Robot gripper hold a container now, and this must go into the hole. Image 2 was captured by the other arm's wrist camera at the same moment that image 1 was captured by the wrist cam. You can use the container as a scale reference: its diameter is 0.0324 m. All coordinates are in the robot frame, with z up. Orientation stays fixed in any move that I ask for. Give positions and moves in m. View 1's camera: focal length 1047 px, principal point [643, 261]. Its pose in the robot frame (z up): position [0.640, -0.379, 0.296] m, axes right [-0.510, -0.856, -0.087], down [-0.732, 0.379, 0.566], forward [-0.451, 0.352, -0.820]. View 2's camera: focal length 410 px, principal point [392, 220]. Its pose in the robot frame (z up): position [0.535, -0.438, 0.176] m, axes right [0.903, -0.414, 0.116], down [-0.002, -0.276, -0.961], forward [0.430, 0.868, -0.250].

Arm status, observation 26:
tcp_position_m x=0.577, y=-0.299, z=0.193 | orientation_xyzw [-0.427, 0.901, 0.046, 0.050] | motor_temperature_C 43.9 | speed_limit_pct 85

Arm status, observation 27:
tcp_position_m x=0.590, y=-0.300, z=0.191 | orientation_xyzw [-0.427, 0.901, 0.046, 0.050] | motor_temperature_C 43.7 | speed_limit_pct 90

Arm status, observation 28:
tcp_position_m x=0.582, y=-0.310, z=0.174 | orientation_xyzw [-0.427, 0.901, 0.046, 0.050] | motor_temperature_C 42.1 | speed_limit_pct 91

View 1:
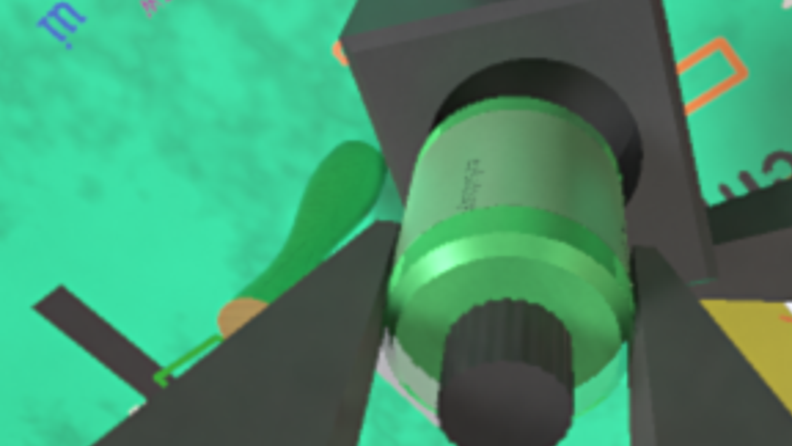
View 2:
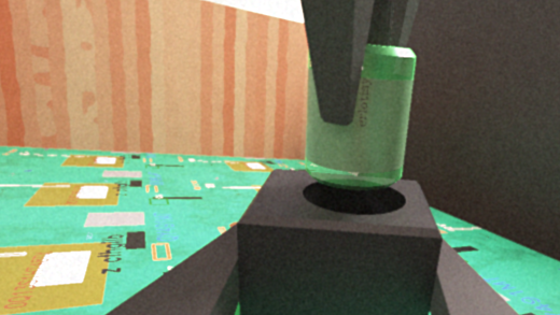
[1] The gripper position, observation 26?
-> x=0.577, y=-0.299, z=0.193
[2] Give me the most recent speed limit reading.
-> 91%
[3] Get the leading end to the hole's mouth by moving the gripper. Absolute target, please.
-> x=0.582, y=-0.312, z=0.168
